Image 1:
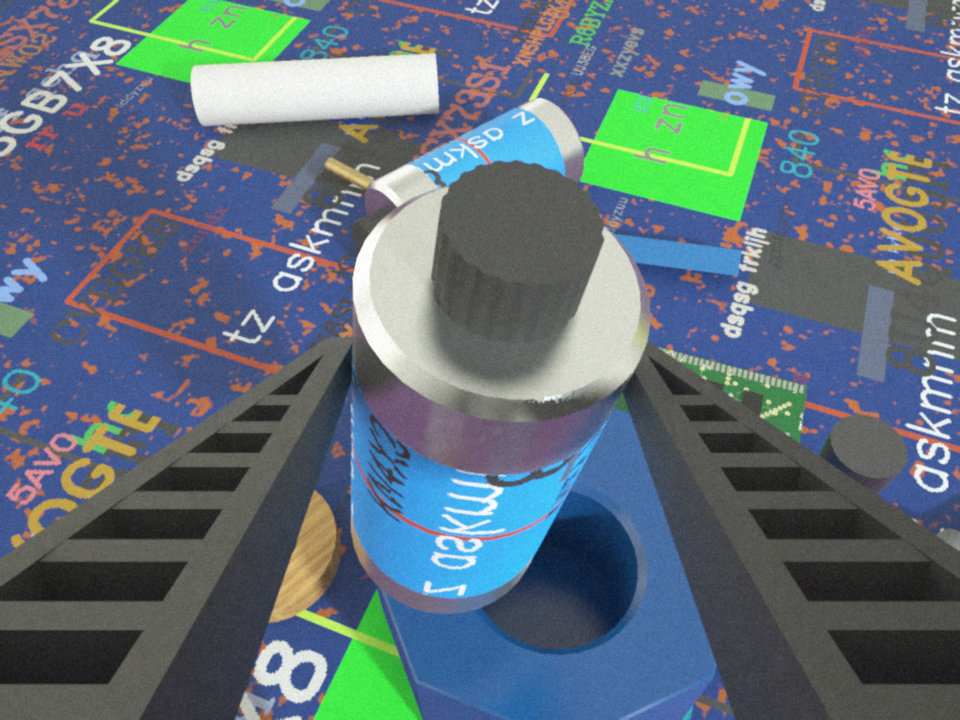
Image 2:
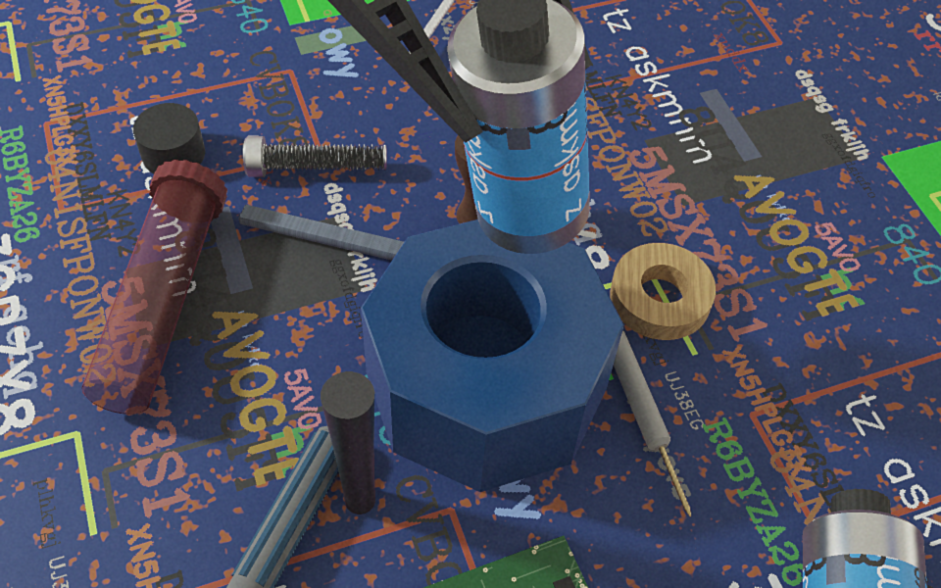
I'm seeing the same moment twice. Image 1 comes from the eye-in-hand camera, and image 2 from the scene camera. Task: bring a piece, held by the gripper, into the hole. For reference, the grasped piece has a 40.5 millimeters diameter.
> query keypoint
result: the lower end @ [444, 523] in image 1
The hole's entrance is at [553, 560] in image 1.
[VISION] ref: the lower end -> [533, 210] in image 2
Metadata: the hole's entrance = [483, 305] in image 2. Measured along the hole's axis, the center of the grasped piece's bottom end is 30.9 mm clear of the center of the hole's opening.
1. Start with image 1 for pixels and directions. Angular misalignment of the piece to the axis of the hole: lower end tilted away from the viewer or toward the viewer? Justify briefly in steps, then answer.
If it were straight, the piece would be seen about 26° from end-on
It's seen about 22° from end-on
Its upper end leans 26 - 22 = 4° toward the viewer, so its lower end points away from the viewer
Final answer: away
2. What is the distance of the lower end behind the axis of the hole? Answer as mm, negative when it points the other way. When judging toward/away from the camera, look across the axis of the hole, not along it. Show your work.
Image 1: lower end at [444, 523], hole at [553, 560]
Image 2: lower end at [533, 210], hole at [483, 305]
Let g be the gap along the axis, d the offset away from image 1's camera, and s the offset to the right in image 1
s ≈ -25.9 mm
In image 1 it looks 3.3 mm out along the axis: 0.4 g + 0.91 d + 0.14 s = 3.3
In image 2 it looks 35.4 mm out along the axis: 0.56 g - 0.61 d - 0.55 s = 35.4
Solving: g = 31.2 mm, d = -6.1 mm
Final answer: -6.1
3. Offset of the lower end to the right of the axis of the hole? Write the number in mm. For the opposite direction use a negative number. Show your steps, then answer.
Lower end at [444, 523], hole at [553, 560]
Gap along the axis ≈ 30.9 mm
Pushed straight in, it lands at [449, 578]
Its miss has a component of 103.4 px to the left
Scale that way ≈ 4.0 px/mm
Offset = 103.4 / 4.0 = 25.8 mm
Final answer: -25.8
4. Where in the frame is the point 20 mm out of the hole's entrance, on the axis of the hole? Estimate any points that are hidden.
[559, 525]
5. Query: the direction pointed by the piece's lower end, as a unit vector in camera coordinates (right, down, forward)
[-0.14, 0.55, 0.83]
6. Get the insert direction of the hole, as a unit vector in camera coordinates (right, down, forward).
[0.00, 0.61, 0.80]
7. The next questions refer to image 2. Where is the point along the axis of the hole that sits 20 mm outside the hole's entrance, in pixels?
[486, 273]
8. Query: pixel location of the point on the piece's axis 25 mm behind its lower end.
[528, 166]
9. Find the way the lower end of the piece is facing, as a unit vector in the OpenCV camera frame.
[0.11, 0.53, 0.84]
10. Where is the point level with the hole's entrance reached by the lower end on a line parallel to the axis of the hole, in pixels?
[526, 261]
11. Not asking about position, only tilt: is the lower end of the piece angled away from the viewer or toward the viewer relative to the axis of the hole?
away
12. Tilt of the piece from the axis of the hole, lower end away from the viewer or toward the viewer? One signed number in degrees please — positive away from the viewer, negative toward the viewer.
3
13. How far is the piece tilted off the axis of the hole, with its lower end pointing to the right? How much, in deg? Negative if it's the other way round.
8
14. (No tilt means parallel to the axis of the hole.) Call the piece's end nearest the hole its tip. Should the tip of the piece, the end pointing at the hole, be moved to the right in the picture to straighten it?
No
